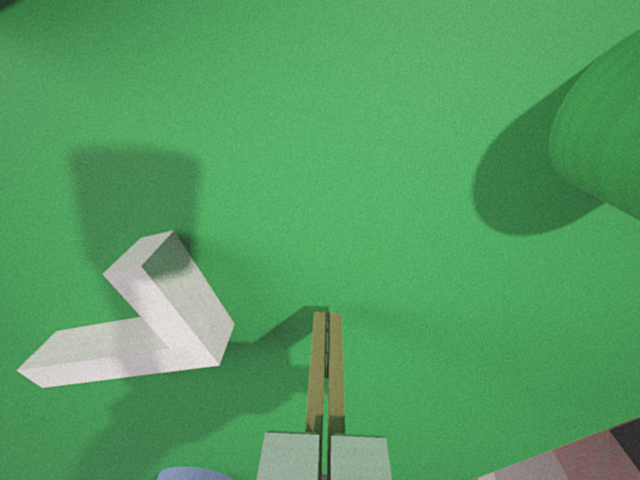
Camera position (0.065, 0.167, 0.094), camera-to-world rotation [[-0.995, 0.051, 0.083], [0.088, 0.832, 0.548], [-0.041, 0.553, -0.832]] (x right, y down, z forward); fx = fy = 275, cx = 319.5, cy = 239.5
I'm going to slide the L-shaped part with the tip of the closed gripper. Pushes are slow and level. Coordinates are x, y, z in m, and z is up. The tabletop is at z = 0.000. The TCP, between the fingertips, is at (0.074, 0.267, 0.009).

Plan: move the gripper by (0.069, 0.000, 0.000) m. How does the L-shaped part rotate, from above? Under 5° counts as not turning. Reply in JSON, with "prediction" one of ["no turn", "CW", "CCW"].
{"prediction": "no turn"}

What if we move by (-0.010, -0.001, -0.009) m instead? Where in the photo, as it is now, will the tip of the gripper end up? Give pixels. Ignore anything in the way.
(348, 304)
